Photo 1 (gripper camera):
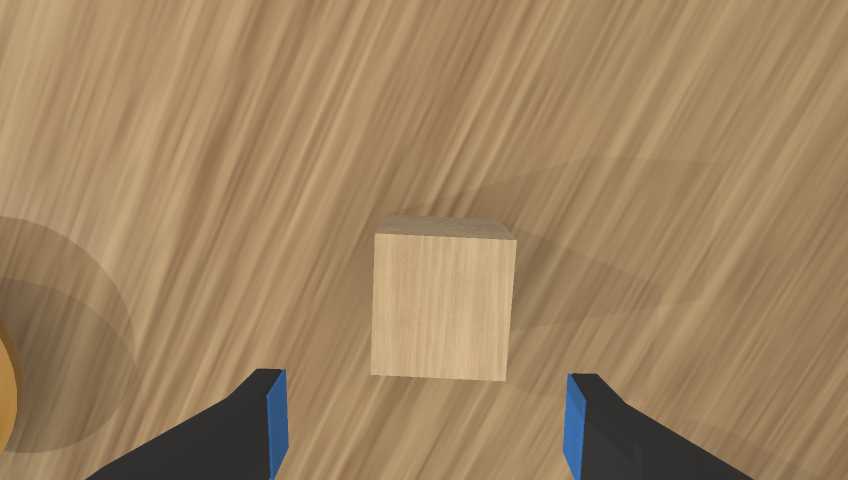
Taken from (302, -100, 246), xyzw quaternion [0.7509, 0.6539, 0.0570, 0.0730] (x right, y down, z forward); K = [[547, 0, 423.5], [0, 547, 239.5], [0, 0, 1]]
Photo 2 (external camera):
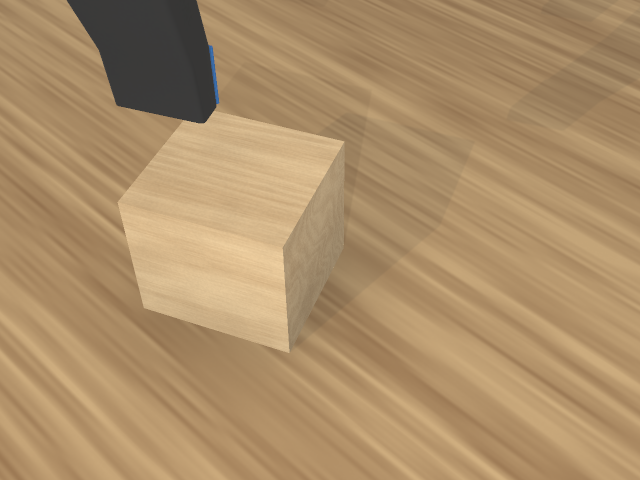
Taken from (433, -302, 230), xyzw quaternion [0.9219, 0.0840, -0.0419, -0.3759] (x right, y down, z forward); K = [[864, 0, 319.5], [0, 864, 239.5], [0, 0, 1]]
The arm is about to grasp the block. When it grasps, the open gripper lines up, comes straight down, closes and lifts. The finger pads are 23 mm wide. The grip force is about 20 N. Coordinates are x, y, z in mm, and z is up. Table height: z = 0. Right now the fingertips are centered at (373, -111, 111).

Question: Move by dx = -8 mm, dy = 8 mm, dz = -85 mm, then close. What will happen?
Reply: It's held firmly, and lifts cleanly.
